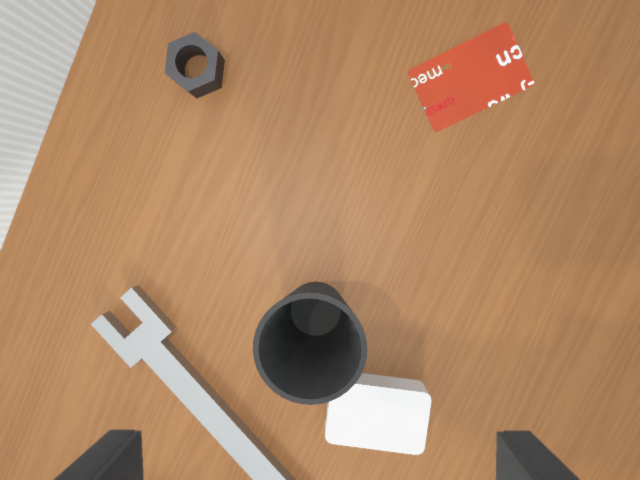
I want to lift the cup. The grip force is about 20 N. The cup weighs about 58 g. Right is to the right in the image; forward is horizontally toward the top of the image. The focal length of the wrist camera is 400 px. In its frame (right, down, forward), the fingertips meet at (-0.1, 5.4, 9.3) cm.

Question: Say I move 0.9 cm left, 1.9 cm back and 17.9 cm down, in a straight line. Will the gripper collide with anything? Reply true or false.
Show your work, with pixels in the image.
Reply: Path of the gripper's tip: (317, 470) to (313, 327)
Height above the table: 24.0 cm to 6.2 cm
Nothing is in the way.
Answer: false
